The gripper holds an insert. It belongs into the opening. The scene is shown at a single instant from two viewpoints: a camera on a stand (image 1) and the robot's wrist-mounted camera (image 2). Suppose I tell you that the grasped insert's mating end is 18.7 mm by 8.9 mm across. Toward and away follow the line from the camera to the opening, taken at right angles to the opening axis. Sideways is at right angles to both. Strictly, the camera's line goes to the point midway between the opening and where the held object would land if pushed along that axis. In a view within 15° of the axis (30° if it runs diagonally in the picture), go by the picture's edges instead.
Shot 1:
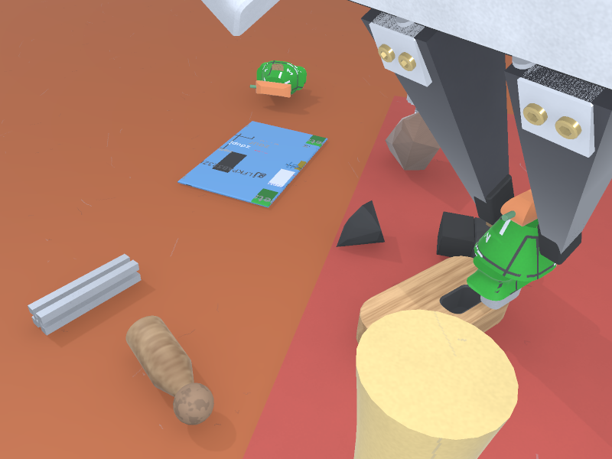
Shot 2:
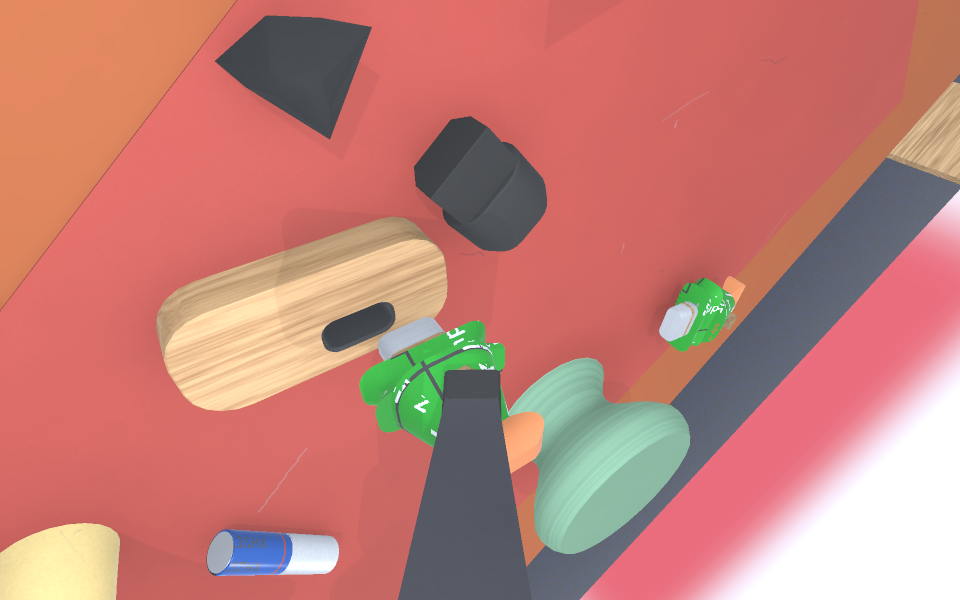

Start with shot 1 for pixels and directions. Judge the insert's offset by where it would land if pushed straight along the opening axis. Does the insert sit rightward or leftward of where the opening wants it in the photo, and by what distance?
Rightward, 14 mm
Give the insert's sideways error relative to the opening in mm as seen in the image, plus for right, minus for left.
+14 mm
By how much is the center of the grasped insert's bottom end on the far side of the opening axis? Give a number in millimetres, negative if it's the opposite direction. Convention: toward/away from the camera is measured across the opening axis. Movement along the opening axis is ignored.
7
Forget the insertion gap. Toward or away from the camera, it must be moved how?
Toward the camera
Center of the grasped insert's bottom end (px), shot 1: (499,297)
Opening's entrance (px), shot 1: (462,298)
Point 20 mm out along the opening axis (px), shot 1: (474,262)
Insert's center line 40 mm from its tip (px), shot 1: (528,219)
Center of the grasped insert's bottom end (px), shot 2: (406,335)
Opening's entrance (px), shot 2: (359,327)
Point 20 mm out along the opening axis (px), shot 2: (390,373)
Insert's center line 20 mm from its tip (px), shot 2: (439,379)
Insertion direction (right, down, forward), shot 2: [-0.54, -0.56, 0.63]
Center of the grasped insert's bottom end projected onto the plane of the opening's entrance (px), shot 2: (404,332)
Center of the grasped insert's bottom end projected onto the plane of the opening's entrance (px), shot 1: (498,300)
